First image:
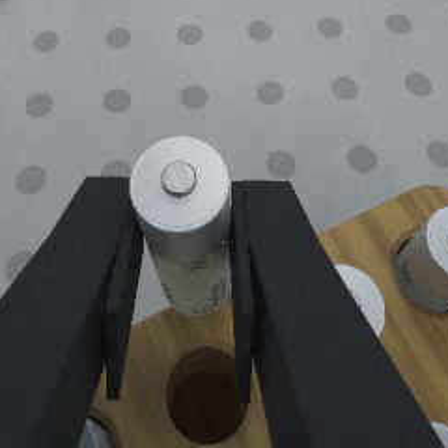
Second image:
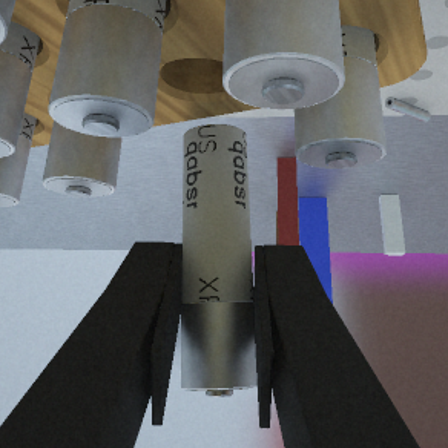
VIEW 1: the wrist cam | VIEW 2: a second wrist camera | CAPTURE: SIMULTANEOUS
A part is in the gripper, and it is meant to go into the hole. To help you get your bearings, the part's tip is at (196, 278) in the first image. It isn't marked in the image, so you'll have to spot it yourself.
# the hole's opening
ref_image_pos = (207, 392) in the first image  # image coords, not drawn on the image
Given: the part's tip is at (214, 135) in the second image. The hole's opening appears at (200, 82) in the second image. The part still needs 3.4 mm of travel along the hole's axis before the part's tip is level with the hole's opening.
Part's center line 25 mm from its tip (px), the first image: (189, 238)
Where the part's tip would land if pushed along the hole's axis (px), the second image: (215, 121)
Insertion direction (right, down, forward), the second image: [0.02, -0.90, 0.44]
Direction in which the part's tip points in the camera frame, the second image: [-0.03, -0.90, 0.44]
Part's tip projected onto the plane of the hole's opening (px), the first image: (196, 283)

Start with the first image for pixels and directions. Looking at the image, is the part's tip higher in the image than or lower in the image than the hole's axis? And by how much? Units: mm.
19.4 mm higher
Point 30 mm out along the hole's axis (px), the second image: (191, 238)
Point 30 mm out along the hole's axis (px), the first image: (211, 366)
